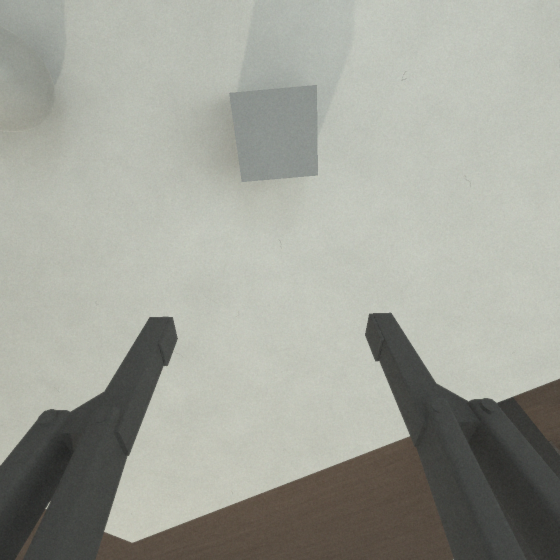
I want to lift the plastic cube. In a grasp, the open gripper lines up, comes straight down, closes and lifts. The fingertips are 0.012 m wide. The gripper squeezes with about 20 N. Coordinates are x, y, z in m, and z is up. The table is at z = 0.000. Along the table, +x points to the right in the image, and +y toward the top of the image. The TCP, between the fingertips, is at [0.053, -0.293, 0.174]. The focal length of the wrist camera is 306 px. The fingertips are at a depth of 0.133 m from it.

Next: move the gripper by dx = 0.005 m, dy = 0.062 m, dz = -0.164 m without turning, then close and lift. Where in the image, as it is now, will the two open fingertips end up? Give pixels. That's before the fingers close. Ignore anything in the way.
[222, 128] and [327, 128]

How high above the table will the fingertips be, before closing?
0.010 m

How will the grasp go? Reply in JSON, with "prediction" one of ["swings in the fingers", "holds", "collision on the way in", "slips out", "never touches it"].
{"prediction": "holds"}
